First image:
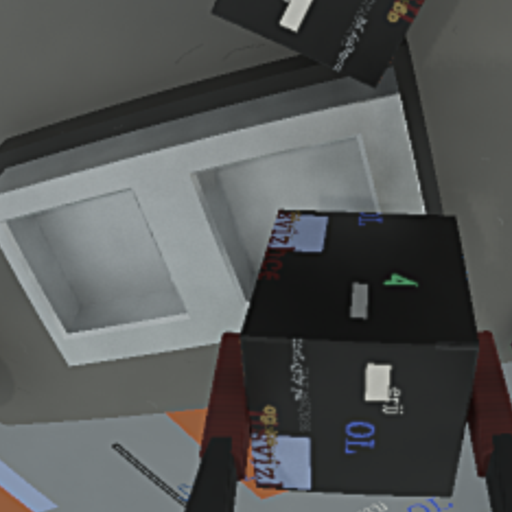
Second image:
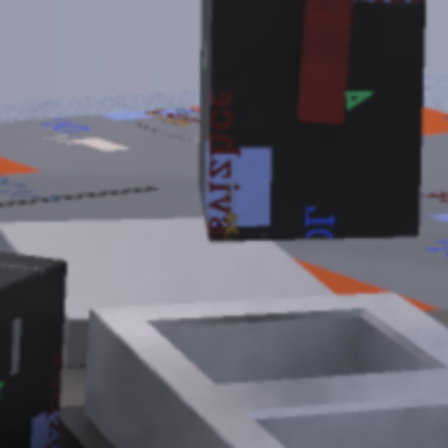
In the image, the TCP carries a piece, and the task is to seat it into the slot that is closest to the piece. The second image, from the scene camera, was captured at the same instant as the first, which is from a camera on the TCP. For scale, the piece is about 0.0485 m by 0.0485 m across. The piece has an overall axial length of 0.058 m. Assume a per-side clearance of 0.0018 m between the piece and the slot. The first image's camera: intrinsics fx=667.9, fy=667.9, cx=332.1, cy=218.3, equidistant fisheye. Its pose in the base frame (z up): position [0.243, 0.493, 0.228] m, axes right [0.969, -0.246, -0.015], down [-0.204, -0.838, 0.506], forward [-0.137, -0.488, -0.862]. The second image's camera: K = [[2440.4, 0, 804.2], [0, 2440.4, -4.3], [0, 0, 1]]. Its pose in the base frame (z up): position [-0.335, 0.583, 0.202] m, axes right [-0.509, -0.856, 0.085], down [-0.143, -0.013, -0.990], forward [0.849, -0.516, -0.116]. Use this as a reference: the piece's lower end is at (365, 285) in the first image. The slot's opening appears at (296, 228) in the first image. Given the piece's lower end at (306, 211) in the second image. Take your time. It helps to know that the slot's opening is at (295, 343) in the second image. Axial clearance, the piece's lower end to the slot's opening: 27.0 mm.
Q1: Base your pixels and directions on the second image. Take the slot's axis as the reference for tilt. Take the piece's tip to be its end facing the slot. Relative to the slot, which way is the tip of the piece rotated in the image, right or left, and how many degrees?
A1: Right, 2 degrees

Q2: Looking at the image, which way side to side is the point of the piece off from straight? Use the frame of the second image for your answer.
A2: Right

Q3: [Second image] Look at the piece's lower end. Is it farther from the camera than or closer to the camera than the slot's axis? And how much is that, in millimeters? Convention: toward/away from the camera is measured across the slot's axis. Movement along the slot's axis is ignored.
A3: Farther, 22 mm

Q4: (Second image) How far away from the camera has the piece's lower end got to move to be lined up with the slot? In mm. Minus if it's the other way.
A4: -22

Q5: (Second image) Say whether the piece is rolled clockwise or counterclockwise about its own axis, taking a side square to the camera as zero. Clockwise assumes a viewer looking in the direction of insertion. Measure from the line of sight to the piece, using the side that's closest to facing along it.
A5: Counterclockwise

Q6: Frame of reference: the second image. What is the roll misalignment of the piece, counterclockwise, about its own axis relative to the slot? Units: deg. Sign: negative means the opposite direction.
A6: -14

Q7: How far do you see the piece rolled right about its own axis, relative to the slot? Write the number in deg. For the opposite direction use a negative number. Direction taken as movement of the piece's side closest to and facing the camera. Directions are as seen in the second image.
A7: -14

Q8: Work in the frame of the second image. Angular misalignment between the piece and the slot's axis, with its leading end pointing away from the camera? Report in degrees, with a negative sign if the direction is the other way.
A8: 4

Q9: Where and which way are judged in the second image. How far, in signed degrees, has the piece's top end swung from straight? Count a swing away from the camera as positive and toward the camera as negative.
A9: -4°
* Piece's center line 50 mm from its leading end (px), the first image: (357, 404)
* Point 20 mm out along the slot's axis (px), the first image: (292, 263)
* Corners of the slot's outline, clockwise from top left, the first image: (195, 176), (356, 138), (391, 276), (246, 305)
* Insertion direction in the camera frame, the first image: [0.02, -0.51, 0.86]
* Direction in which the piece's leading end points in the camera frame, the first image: [0.07, -0.47, 0.88]
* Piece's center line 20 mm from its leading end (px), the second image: (307, 131)
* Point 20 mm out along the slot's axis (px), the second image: (300, 260)
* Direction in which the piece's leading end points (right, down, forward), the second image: [-0.06, 0.98, 0.18]
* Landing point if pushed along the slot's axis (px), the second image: (299, 320)
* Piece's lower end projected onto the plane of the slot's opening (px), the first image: (362, 236)

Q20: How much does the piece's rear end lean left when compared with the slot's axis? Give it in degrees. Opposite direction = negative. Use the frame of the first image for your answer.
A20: 3

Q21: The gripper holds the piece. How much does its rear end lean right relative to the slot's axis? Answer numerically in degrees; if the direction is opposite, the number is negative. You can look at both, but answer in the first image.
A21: -3
